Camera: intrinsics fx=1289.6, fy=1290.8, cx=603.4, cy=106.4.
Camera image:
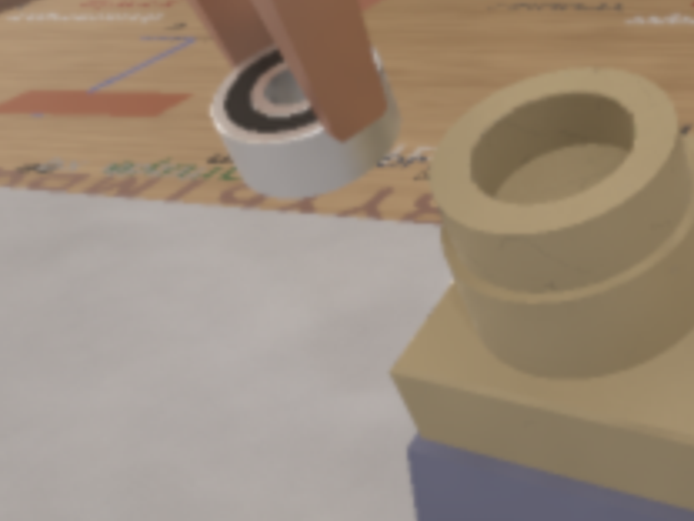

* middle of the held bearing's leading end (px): (319, 139)
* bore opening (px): (551, 144)
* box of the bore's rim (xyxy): [469, 91, 635, 203]
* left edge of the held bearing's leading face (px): (238, 169)
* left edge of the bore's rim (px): (471, 177)
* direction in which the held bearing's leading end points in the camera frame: [0.18, 0.76, 0.63]
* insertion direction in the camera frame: [0.23, 0.78, 0.58]
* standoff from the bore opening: 9 mm
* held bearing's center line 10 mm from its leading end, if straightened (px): (295, 88)
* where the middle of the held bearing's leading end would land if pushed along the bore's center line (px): (340, 184)
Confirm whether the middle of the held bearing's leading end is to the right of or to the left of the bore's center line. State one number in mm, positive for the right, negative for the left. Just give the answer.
-33
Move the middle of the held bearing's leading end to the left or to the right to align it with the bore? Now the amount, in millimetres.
right, 33 mm
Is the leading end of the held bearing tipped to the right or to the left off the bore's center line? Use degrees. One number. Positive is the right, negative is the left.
-2
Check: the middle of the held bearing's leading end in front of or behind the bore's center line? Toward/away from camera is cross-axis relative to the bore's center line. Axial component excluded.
behind
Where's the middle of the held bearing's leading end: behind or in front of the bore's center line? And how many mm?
behind, 12 mm
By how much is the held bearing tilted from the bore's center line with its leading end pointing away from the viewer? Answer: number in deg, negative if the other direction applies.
4
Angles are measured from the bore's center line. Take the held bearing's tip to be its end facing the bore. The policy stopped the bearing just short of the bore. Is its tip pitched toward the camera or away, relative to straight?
Its tip is pitched away from the camera.
